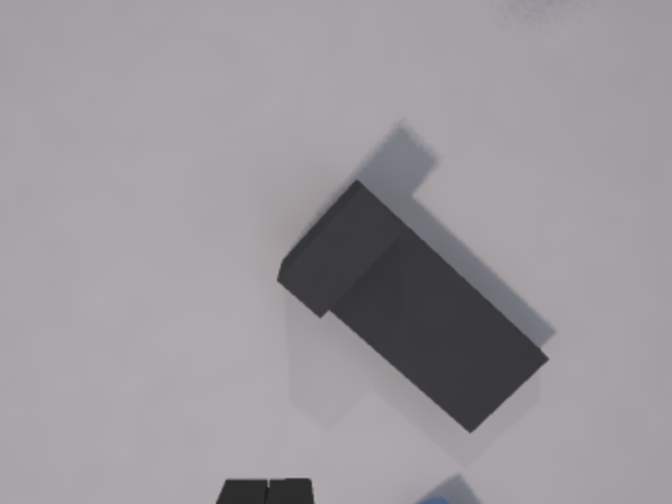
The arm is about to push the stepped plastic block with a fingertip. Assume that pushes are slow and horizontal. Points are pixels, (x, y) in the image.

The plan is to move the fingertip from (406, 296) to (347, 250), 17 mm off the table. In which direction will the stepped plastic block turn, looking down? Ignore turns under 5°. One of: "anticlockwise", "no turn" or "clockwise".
no turn
